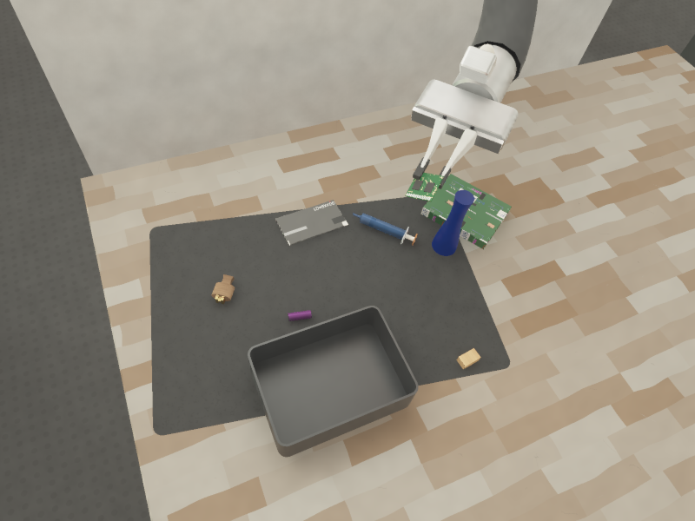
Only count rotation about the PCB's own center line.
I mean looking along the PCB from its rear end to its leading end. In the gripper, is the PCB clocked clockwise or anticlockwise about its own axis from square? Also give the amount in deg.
17° clockwise

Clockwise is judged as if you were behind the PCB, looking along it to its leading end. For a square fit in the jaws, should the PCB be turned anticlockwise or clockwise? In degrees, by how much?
17° anticlockwise

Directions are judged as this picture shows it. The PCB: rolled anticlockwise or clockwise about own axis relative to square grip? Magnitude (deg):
17° anticlockwise

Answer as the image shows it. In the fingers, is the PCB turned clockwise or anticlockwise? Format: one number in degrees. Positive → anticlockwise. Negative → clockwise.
17

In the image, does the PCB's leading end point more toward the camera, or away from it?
Toward
